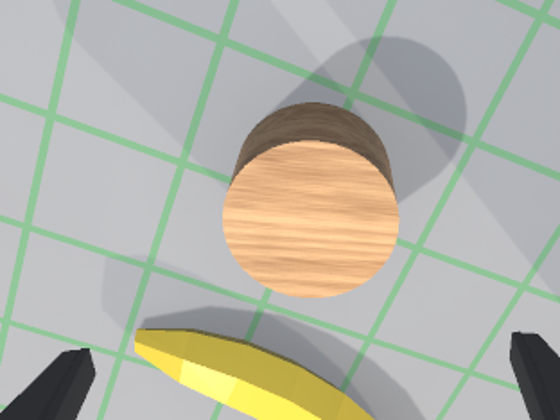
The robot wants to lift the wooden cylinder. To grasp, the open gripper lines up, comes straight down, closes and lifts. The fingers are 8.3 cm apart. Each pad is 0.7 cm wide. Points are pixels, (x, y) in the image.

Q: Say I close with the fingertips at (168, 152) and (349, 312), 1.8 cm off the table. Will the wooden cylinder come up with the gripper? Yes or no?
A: No
